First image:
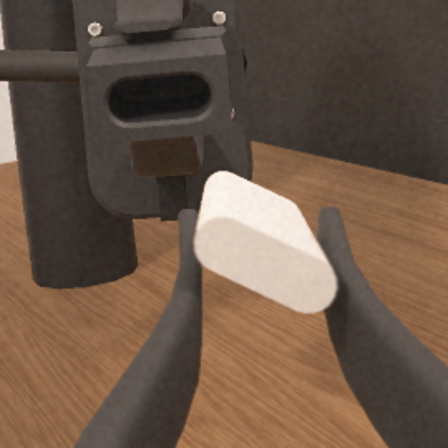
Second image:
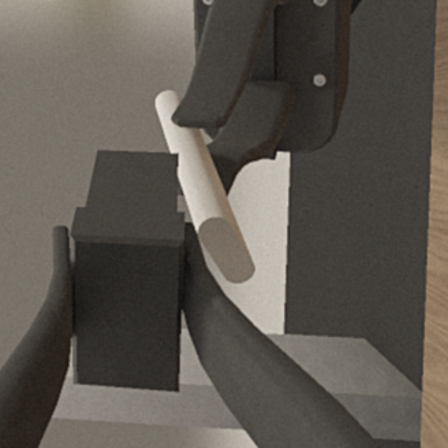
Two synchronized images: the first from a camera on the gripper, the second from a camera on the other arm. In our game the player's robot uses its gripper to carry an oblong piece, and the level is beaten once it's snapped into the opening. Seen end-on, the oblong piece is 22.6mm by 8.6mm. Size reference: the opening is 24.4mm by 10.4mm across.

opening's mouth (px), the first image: [159, 99]
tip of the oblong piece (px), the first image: [252, 204]
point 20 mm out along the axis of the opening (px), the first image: [158, 116]
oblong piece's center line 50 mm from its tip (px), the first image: [259, 236]
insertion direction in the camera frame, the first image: [0.03, -0.14, 0.99]
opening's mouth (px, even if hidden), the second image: [137, 213]
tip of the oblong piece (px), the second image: [226, 250]
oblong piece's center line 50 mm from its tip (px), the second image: [193, 160]
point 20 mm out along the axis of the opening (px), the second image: [141, 175]
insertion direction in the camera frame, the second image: [-0.16, 0.39, -0.91]
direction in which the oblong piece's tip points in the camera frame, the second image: [0.01, 0.42, -0.91]
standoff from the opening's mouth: 16.1 mm
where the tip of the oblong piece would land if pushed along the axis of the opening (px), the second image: [229, 285]
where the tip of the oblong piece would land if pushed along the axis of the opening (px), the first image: [247, 185]
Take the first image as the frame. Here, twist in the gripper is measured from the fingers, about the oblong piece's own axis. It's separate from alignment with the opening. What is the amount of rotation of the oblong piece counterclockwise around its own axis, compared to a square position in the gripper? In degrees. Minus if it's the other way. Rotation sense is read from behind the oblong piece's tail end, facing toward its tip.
-26
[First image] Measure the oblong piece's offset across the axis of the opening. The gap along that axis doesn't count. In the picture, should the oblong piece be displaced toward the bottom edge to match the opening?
No
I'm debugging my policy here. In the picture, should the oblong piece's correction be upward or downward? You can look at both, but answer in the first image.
Upward
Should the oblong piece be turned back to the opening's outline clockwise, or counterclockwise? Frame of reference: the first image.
counterclockwise
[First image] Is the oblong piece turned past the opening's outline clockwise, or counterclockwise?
clockwise
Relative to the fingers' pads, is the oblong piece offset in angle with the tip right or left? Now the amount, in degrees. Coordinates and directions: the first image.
right, 3°
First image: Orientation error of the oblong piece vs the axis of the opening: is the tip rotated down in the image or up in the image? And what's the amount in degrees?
down, 10°
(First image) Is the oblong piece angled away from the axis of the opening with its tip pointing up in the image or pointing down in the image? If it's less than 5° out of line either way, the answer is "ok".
down
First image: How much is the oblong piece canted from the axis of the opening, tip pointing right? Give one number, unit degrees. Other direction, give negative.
3
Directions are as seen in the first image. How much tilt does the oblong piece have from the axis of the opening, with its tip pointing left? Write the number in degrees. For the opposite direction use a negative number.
-3
